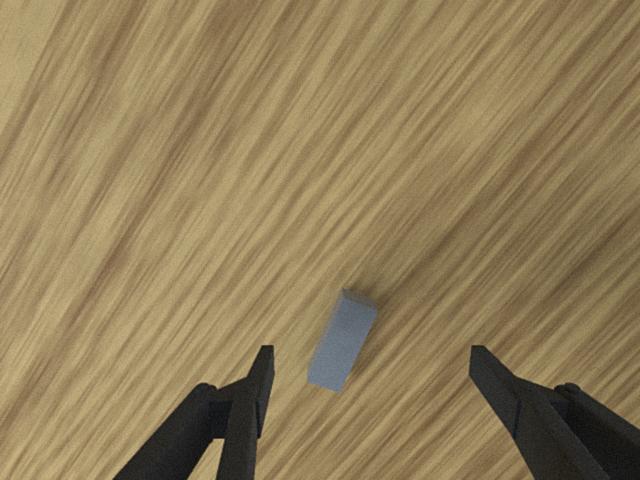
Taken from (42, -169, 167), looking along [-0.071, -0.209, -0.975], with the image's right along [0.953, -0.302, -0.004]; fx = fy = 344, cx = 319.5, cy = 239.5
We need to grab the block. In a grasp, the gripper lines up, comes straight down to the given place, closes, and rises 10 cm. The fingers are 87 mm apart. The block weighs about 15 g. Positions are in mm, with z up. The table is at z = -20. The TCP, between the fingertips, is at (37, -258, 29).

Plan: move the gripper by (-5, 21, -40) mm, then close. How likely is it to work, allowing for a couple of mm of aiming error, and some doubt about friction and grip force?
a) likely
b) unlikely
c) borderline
b

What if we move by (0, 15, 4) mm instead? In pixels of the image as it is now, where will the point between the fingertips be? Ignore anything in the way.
(364, 336)

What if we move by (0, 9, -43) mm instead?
(356, 304)

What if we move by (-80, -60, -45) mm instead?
(265, 436)

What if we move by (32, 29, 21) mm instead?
(442, 300)

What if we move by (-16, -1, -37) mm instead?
(335, 332)

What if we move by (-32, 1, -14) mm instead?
(304, 360)

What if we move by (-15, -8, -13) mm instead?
(342, 367)

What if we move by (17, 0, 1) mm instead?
(409, 351)
